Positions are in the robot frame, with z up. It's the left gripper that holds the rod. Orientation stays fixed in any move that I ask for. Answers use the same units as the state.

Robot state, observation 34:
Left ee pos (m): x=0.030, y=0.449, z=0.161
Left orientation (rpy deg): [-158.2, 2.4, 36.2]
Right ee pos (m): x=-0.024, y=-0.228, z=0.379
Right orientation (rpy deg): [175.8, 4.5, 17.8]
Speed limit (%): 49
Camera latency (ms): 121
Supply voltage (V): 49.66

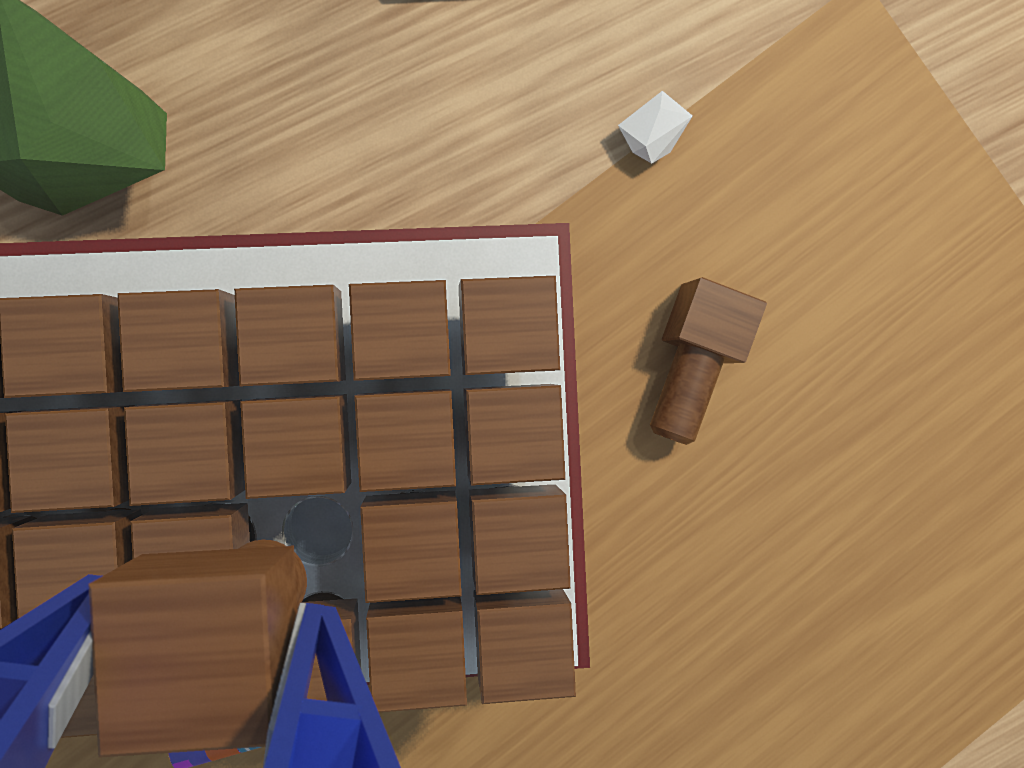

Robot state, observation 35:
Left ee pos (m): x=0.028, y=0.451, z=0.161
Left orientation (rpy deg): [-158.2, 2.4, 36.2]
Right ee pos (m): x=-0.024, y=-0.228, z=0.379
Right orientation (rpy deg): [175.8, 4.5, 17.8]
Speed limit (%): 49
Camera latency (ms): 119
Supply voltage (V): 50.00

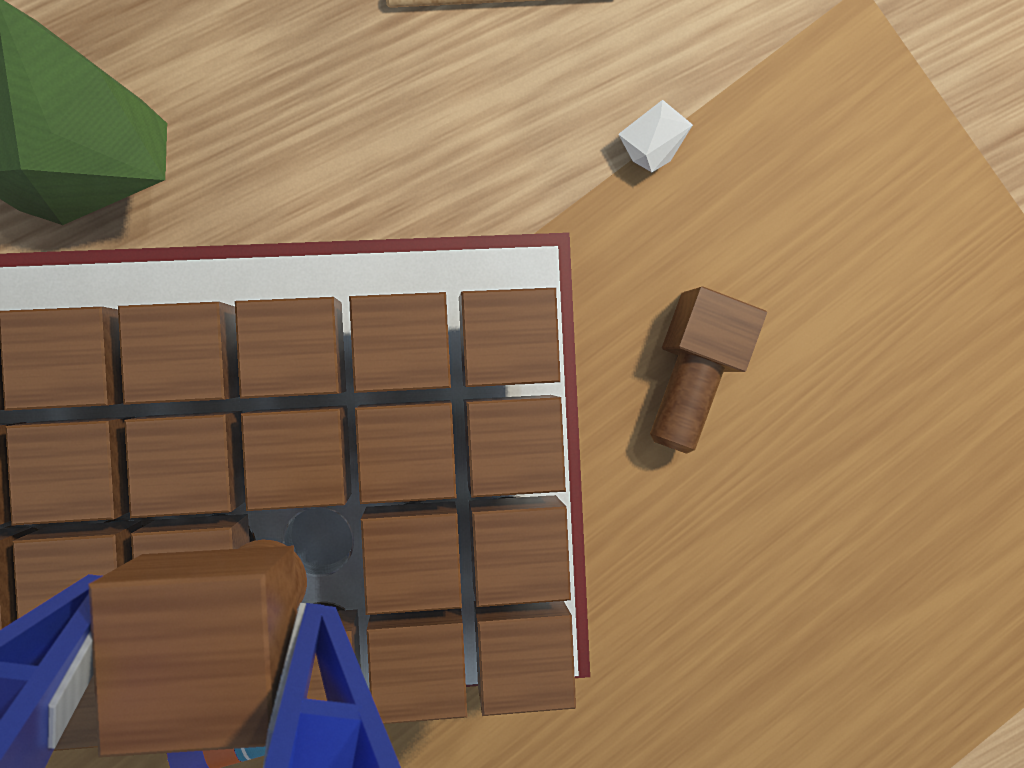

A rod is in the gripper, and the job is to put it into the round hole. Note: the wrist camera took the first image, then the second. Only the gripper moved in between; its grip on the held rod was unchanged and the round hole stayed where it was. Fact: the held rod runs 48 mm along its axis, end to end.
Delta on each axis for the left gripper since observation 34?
x=-0.002, y=0.002, z=0.000
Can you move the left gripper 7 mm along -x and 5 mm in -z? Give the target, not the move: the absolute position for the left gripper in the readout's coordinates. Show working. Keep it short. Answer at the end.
Now at x=0.028, y=0.451, z=0.161
Move by x=-0.007, y=0.000, z=-0.005
x: 0.028 - 0.007 = 0.021
y: 0.451 + 0.000 = 0.451
z: 0.161 - 0.005 = 0.156
=> x=0.021, y=0.451, z=0.156
